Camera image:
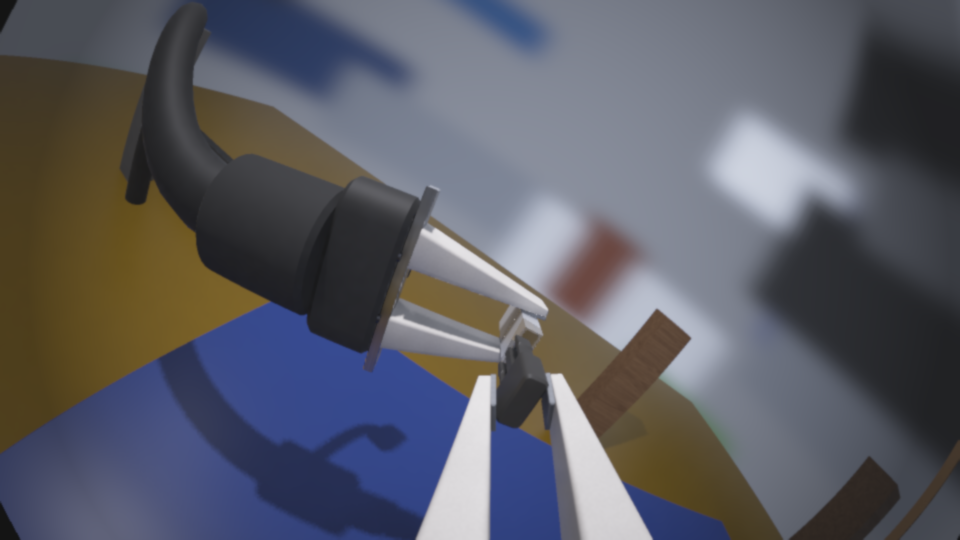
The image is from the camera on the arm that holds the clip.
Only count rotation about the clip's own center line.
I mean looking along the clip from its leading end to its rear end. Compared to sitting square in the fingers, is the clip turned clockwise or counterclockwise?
counterclockwise
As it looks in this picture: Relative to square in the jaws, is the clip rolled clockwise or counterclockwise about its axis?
clockwise
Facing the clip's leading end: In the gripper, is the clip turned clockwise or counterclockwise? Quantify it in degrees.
counterclockwise, 29°
